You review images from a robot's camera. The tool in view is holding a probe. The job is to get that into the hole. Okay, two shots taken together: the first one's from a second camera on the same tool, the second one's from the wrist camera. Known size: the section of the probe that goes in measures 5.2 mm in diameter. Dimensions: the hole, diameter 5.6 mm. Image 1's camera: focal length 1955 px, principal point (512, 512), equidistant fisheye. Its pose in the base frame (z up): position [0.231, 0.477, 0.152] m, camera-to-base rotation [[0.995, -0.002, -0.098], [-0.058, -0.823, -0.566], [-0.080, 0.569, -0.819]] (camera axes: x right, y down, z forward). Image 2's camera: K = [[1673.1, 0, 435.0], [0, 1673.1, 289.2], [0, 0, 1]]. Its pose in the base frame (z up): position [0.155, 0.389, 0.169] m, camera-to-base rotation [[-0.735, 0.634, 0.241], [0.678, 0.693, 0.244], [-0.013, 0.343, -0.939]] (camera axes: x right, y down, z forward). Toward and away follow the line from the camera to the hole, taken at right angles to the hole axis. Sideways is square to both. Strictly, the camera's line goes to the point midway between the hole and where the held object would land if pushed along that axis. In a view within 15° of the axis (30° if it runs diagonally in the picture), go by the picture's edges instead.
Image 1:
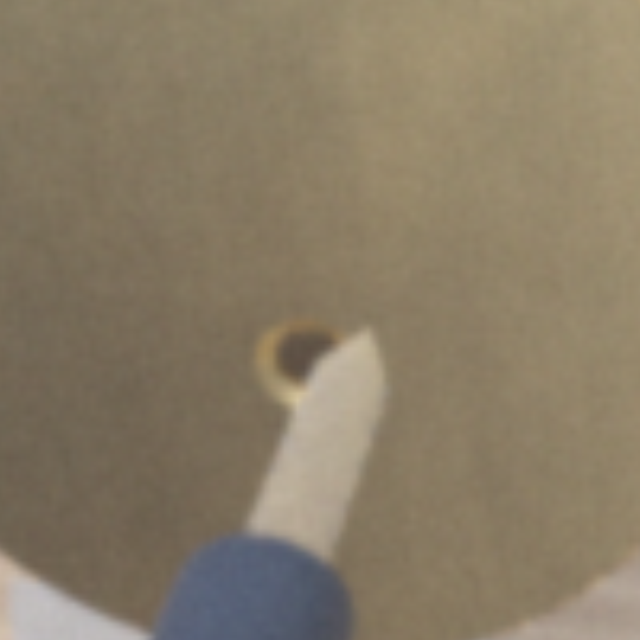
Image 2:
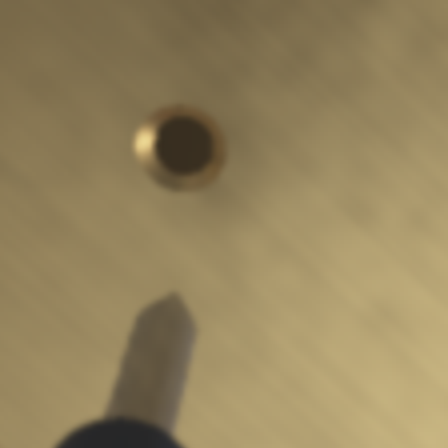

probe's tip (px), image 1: (367, 334)
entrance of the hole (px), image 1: (307, 366)
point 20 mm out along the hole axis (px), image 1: (259, 512)
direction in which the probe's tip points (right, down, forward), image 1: [0.11, -0.52, 0.85]
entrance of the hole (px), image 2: (181, 149)
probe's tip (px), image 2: (175, 295)
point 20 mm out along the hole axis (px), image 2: (142, 215)
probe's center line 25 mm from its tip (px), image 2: (139, 422)
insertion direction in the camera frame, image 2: [0.01, -0.34, 0.94]
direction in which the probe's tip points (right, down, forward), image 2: [-0.04, -0.37, 0.93]
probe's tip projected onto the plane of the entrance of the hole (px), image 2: (191, 260)
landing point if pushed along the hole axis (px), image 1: (385, 273)
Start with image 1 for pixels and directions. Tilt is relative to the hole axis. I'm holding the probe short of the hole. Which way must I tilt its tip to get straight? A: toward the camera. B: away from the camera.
A
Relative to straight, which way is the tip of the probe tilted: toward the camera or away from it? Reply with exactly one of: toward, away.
away
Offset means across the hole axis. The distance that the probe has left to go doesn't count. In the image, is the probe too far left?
No
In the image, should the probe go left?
Yes
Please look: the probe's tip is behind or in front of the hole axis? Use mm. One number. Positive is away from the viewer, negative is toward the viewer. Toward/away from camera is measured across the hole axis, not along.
-10.0
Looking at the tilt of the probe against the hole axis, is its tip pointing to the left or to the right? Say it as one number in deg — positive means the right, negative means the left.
2
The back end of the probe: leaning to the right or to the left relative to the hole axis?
left
